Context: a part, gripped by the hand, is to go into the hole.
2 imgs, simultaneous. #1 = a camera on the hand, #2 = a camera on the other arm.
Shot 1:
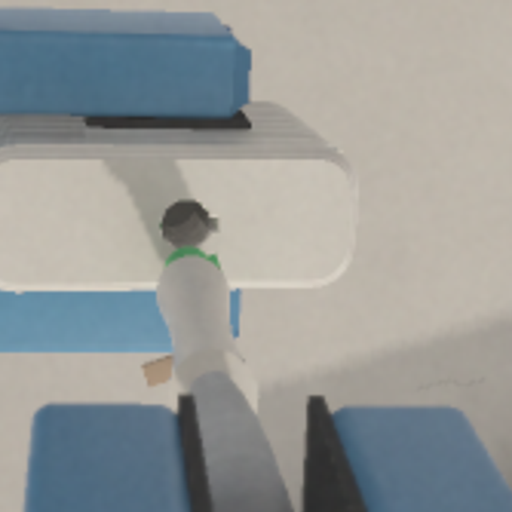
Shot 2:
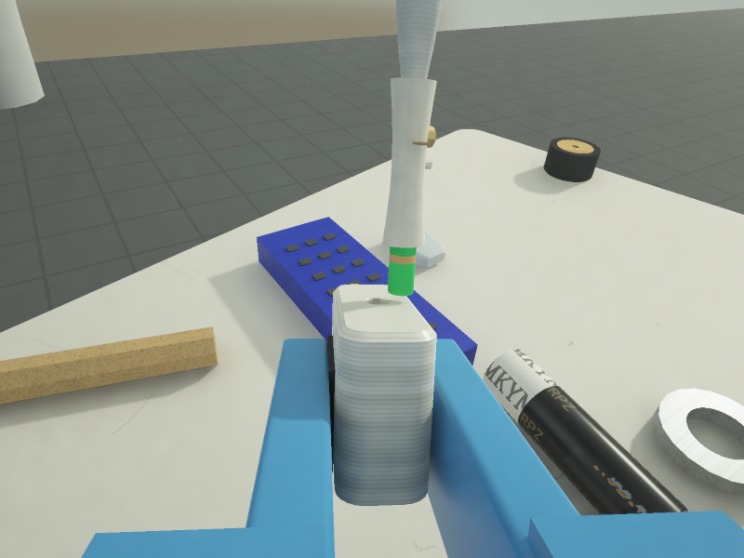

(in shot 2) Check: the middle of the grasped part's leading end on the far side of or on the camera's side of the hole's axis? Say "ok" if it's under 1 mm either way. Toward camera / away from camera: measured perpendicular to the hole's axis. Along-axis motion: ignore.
ok
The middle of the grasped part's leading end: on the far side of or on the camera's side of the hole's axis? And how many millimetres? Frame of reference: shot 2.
far side, 1 mm
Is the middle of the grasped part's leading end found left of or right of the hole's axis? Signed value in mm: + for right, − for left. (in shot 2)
4
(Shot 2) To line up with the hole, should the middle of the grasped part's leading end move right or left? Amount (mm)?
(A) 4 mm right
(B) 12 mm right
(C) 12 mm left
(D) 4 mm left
D
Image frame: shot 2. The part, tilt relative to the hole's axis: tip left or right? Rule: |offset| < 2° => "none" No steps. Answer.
none
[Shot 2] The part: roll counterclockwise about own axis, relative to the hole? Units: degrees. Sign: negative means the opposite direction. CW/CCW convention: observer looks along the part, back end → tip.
22
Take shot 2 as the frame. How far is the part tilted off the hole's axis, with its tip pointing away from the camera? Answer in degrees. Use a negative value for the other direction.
6
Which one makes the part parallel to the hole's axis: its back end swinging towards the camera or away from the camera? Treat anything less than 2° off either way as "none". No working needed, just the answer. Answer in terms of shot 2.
away
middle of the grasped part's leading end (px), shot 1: [188, 269]
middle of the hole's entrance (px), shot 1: [186, 224]
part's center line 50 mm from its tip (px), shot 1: [231, 481]
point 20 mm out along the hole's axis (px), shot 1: [225, 284]
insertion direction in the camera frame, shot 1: [-0.20, -0.26, 0.95]
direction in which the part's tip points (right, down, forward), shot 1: [-0.09, -0.26, 0.96]
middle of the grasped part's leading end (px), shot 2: [400, 292]
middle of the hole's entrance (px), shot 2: [377, 301]
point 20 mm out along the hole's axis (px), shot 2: [382, 182]
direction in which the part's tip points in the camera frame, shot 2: [-0.04, 0.96, 0.28]
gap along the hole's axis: 2 mm
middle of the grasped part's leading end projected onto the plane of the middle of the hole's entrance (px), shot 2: [399, 301]
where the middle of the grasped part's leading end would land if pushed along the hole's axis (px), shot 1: [185, 264]
